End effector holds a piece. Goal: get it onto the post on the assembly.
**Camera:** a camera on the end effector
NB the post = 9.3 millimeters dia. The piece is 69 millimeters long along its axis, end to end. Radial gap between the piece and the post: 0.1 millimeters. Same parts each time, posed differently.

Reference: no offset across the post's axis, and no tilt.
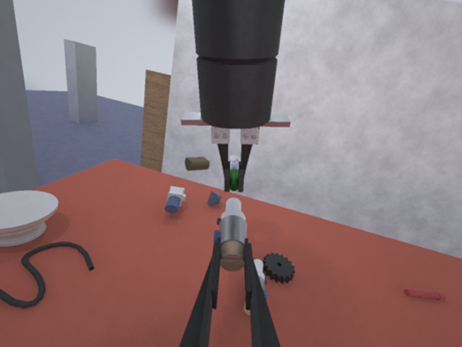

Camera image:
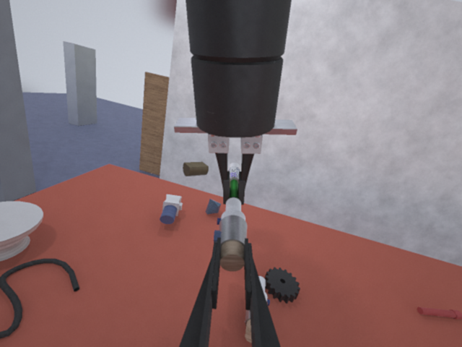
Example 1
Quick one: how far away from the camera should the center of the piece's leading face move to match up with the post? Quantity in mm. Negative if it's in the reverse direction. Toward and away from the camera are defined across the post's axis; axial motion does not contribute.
0.0

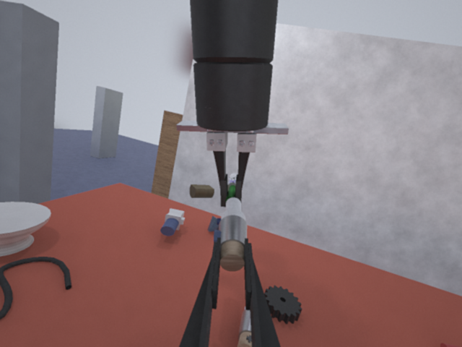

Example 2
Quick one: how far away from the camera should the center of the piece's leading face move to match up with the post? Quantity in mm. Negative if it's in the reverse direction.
2.3

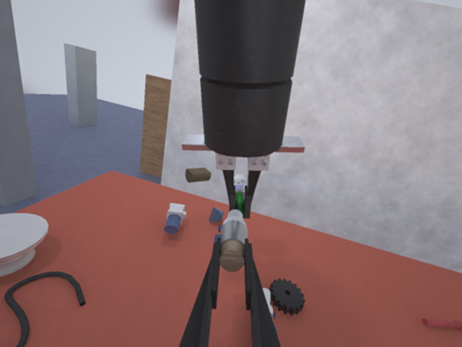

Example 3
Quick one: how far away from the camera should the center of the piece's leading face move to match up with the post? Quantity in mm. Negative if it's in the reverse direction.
0.2

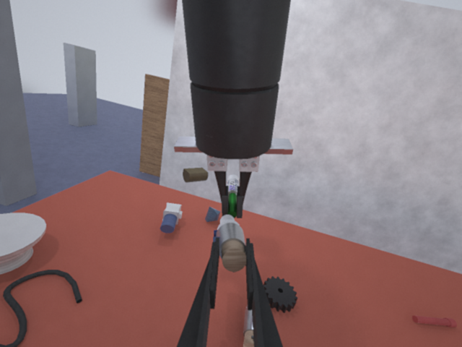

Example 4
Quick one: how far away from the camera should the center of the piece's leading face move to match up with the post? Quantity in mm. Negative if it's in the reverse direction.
-1.8

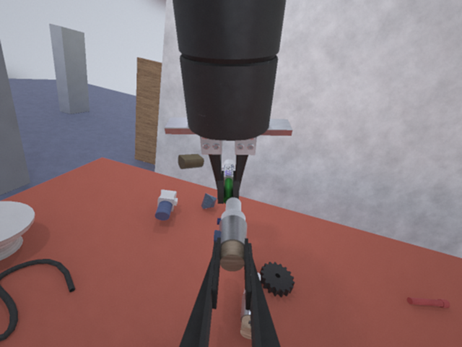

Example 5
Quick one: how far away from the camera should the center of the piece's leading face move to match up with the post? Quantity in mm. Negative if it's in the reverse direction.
-1.0

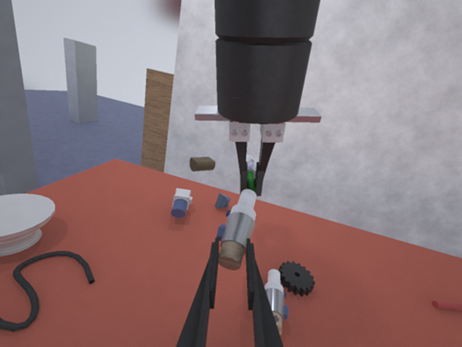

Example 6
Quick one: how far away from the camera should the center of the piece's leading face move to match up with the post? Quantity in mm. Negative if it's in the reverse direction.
2.1

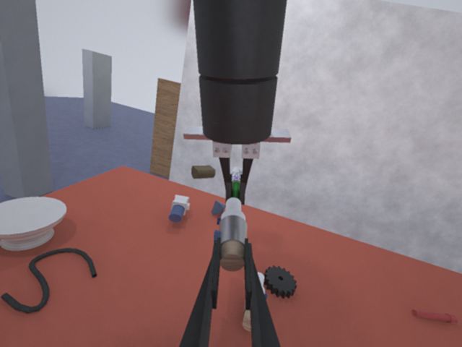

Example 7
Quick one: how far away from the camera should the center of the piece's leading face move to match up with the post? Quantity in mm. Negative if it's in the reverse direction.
12.5
